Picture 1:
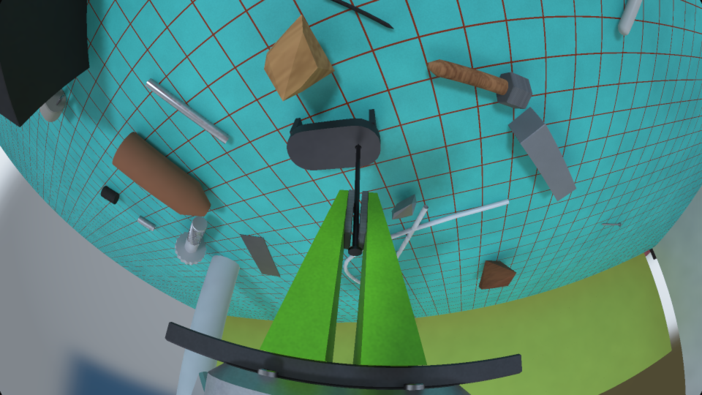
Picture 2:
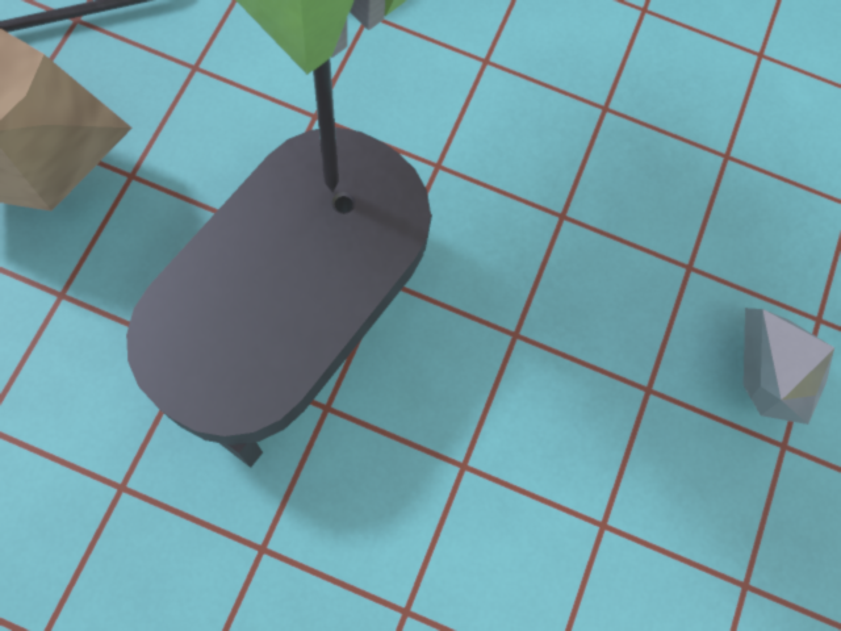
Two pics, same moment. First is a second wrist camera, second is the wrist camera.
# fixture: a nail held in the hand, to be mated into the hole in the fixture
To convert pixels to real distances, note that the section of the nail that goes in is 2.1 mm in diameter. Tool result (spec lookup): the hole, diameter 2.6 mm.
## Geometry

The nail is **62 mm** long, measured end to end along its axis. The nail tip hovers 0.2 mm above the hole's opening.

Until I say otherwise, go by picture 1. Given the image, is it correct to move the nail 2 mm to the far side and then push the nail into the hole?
Not yet. Tilt the nail's rear end 3 degrees to the far side, pivoting on its leading end. Then make that move, and push it straight in.
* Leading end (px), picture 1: [358, 144]
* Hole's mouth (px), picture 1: [358, 147]
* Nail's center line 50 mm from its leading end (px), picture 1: [356, 222]
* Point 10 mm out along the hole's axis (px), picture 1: [357, 160]
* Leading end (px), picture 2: [332, 191]
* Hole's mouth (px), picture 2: [343, 203]
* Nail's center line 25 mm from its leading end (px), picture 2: [323, 87]
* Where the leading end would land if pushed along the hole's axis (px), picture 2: [332, 191]
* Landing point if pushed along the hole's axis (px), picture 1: [358, 143]
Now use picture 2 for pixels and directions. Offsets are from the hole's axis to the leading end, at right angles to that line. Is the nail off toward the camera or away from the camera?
away from the camera
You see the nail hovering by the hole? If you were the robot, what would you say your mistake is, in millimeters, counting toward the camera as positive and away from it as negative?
-2 mm
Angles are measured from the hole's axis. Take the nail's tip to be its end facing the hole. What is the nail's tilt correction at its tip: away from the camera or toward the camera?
The tip needs 3° away from the camera.
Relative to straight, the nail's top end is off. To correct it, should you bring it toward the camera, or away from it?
toward
